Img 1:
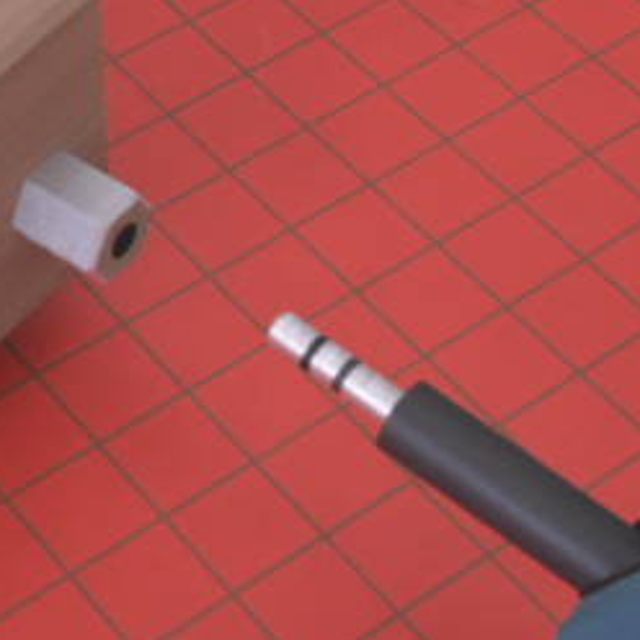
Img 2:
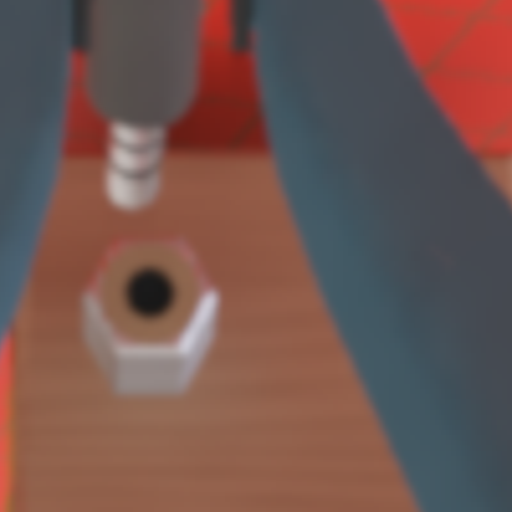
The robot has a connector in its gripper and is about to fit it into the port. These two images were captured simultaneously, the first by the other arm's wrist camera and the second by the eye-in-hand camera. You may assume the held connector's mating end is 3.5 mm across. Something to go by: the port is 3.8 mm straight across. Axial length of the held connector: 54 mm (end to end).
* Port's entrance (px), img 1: (124, 240)
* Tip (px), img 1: (274, 324)
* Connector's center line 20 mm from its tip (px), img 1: (456, 453)
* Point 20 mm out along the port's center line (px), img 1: (301, 343)
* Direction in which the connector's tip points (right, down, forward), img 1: [-0.76, -0.53, 0.37]
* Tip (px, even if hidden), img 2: (132, 186)
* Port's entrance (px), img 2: (149, 292)
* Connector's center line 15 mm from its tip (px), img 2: (140, 70)
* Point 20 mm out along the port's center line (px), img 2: (154, 189)
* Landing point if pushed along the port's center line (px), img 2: (130, 269)
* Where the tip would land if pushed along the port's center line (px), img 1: (134, 243)
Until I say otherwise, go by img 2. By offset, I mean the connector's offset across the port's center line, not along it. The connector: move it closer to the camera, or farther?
Closer
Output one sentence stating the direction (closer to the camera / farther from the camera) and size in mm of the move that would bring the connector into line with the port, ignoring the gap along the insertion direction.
Move it 1.6 mm closer to the camera.
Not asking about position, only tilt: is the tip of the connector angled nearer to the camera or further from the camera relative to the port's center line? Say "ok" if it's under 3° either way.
Nearer
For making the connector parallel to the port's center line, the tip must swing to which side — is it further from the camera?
Yes
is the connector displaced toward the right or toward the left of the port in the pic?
toward the left
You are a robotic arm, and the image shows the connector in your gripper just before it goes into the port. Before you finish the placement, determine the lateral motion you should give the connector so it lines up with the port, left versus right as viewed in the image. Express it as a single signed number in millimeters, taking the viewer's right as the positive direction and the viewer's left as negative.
+1.5 mm
